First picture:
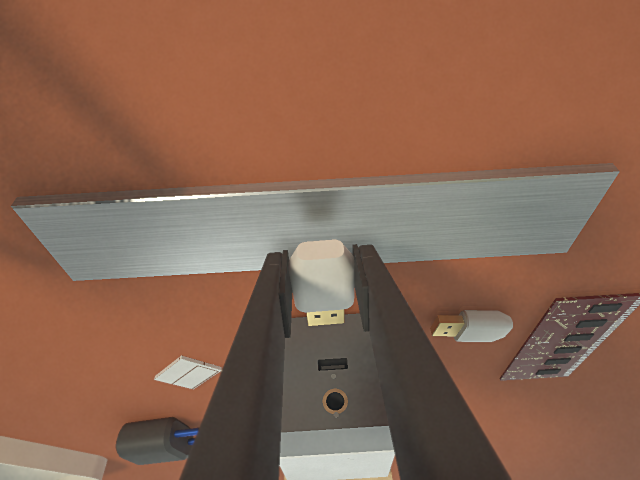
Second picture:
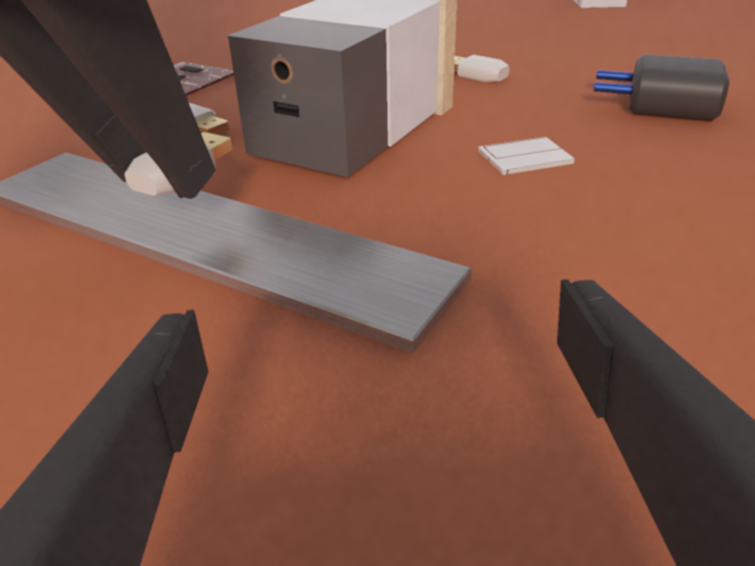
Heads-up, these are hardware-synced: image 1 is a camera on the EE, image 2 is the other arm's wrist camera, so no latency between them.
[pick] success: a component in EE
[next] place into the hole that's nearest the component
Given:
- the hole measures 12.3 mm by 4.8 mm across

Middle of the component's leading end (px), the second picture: (218, 140)
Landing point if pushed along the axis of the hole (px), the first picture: (330, 370)
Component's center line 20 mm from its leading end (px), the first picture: (323, 283)
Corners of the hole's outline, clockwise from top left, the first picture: (317, 359), (347, 357), (348, 368), (318, 370)
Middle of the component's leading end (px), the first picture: (325, 318)
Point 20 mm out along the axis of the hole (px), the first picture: (331, 341)
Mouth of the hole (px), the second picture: (286, 109)
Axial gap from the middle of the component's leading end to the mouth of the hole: 40.7 mm
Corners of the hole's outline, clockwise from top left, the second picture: (272, 100), (298, 105), (299, 117), (274, 112)
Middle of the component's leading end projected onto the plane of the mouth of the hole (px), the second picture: (288, 102)
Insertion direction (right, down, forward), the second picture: [0.49, -0.52, 0.70]
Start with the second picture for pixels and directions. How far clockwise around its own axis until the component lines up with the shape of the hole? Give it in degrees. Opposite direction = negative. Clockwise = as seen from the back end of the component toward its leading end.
1
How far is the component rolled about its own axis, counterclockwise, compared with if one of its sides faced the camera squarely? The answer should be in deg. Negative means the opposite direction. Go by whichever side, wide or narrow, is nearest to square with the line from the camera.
-29
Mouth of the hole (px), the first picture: (332, 364)
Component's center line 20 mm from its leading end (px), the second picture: (176, 163)
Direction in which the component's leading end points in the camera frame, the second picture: [0.49, -0.52, 0.70]
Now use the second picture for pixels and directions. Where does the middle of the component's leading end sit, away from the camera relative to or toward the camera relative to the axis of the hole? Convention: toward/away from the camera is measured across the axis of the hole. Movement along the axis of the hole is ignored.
Toward
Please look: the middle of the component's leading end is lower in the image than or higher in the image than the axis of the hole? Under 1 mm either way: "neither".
Higher
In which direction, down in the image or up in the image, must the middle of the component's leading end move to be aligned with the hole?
Down
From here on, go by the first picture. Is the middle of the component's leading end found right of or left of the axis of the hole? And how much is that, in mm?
Left, 1.2 mm
